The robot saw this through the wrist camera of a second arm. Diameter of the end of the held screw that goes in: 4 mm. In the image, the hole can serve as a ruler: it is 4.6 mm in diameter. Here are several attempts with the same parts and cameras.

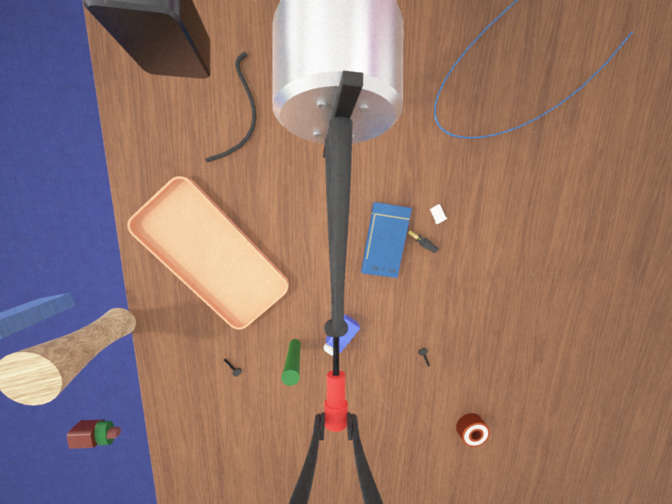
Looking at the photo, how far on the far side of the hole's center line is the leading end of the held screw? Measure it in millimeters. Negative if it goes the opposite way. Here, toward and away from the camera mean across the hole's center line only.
0
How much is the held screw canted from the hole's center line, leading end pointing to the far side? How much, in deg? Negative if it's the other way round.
0
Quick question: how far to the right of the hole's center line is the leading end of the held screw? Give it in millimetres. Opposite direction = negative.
0
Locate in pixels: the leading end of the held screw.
(336, 374)

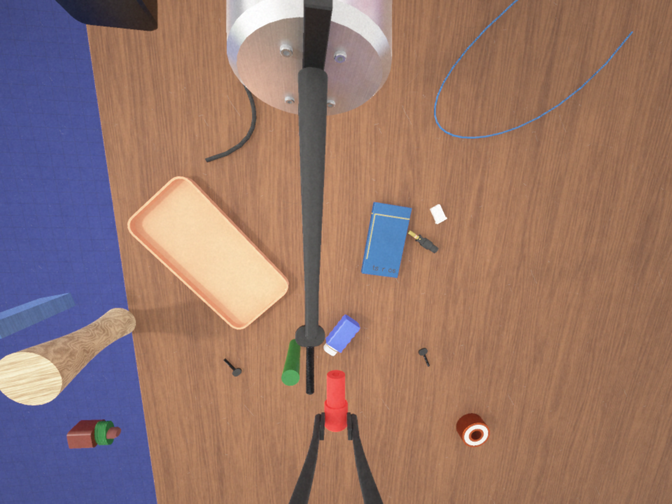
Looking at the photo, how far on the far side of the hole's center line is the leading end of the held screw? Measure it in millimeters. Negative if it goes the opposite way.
-28
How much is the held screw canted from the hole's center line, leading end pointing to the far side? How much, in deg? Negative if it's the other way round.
0
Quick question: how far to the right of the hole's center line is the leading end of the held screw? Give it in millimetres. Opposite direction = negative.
-13
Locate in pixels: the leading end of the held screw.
(310, 392)

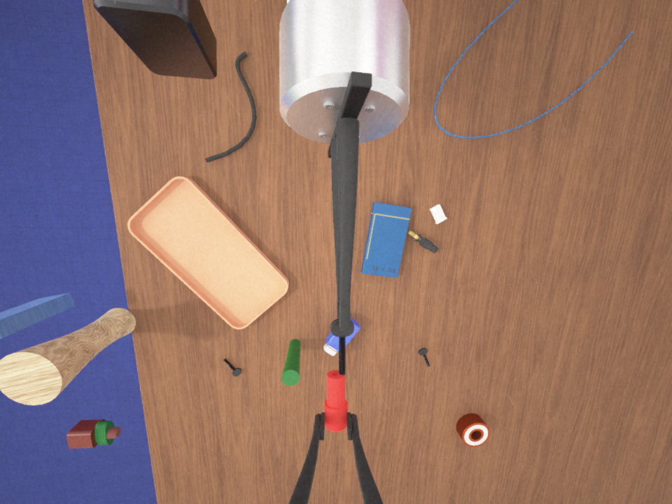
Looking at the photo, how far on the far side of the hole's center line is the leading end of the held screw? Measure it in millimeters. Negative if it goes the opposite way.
+1
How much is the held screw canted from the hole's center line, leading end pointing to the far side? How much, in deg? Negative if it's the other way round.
0
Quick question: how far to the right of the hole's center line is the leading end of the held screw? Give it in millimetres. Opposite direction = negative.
+4
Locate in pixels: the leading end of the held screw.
(342, 373)

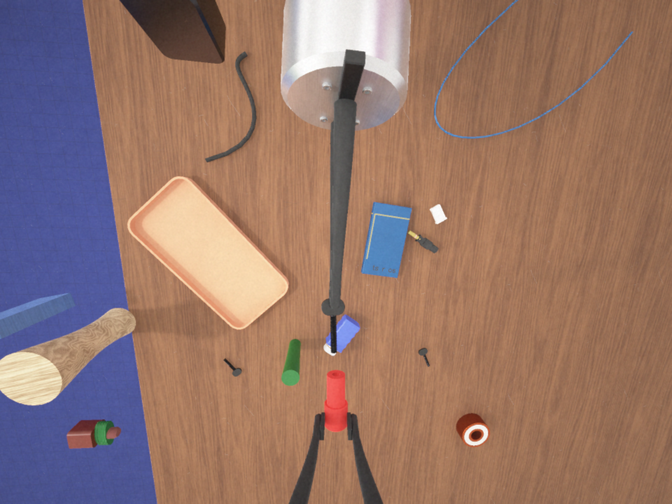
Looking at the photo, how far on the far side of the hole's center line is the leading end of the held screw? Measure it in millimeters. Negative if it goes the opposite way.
+3
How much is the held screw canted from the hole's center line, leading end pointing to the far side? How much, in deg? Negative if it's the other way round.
-1
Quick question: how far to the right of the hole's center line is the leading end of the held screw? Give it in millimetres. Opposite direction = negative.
-1
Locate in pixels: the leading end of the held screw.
(333, 352)
